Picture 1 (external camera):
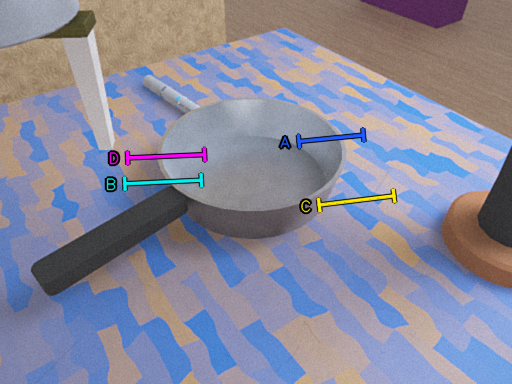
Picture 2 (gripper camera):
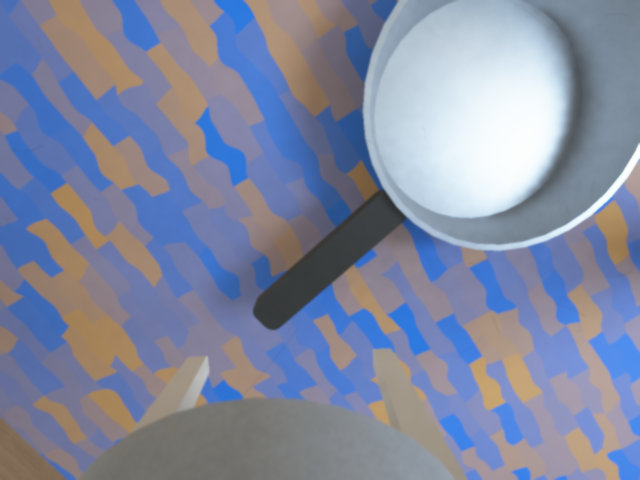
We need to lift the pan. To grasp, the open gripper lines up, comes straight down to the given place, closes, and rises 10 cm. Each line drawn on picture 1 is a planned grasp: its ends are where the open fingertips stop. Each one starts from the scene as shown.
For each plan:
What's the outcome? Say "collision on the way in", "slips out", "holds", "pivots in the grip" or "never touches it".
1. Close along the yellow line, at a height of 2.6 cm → collision on the way in
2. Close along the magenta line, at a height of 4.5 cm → never touches it
